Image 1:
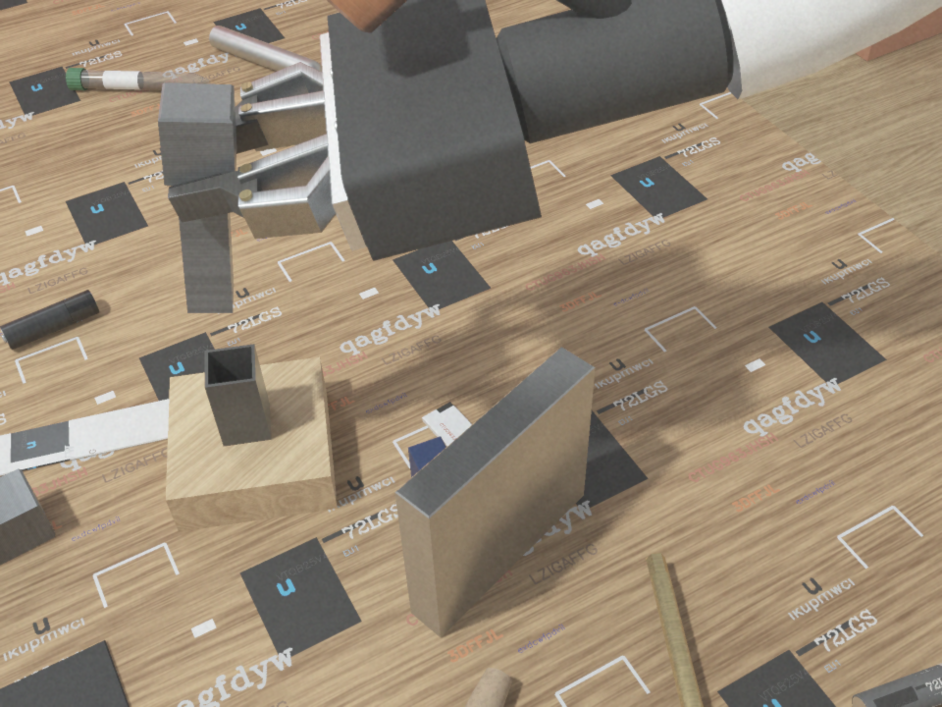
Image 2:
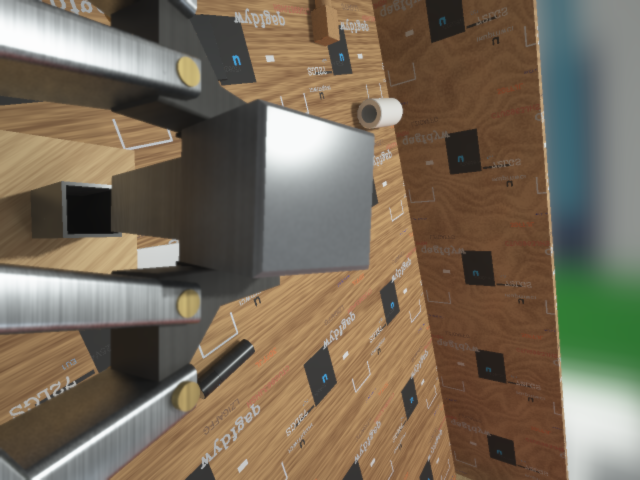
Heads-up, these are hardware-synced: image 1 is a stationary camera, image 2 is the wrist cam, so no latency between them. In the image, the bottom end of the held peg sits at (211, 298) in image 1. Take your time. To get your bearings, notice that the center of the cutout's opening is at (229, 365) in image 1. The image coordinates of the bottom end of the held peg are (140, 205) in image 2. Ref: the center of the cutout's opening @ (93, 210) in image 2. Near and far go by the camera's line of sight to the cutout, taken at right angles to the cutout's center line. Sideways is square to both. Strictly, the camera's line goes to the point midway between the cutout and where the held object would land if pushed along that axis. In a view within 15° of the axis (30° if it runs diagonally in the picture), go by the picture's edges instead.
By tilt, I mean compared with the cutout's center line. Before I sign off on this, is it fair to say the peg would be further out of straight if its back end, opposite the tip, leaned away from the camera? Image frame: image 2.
No
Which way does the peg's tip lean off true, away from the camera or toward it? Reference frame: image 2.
Away
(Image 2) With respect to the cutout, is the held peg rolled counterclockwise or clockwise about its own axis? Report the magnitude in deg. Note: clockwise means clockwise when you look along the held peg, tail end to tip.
2 deg clockwise
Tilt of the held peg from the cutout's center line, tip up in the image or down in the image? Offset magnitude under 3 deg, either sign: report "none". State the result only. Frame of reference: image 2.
none
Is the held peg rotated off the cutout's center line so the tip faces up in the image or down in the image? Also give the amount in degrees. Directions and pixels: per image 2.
1 deg up
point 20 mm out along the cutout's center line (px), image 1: (221, 334)
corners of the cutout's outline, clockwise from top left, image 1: (207, 352), (251, 346), (252, 378), (207, 384)
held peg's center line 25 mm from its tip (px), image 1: (207, 251)
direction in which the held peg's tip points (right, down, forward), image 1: [-0.11, 0.72, 0.68]
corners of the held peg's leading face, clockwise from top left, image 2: (111, 175), (167, 181), (166, 232), (110, 231)
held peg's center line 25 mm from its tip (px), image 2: (167, 204)
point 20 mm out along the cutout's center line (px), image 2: (114, 207)
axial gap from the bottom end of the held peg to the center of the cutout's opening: 41.2 mm
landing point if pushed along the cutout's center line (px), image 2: (93, 211)
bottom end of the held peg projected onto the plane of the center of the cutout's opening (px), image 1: (229, 364)
